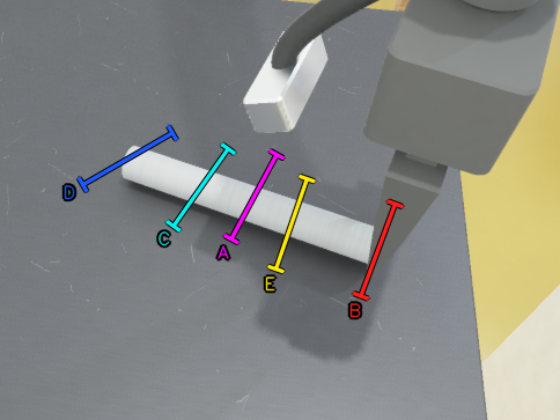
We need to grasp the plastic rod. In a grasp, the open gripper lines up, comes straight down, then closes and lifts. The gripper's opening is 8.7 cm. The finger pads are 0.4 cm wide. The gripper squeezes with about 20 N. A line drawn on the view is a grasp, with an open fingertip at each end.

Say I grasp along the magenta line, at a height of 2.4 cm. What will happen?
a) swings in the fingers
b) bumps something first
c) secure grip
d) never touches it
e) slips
e
